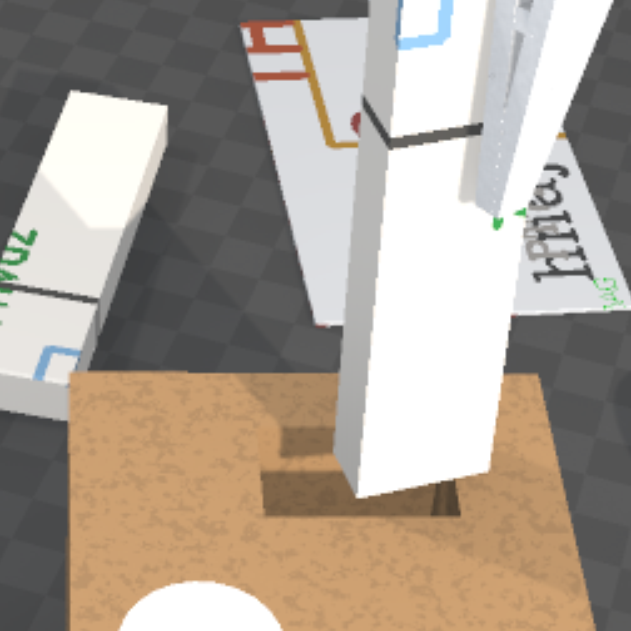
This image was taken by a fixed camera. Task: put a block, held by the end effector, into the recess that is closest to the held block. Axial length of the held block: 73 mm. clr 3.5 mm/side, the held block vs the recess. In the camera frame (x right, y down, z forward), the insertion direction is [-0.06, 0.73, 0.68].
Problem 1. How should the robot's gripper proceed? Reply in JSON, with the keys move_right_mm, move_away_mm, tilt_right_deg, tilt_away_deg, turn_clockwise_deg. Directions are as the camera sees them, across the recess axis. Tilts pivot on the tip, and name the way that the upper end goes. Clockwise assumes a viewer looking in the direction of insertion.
{"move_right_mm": -6.4, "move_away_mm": -1.3, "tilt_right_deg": 2, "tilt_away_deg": -1, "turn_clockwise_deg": 14}
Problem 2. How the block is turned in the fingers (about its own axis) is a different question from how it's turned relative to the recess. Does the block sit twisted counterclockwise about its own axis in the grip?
no
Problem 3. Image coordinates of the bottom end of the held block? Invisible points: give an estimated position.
x=410, y=464
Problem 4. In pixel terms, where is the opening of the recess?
x=357, y=471
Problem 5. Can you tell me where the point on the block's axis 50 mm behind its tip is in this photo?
x=447, y=137
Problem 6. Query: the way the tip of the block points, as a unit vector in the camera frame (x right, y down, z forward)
[-0.03, 0.75, 0.66]
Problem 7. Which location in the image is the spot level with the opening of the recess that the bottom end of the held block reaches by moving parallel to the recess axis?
x=409, y=471
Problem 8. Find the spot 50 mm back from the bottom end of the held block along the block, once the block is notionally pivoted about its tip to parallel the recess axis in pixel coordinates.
x=460, y=145
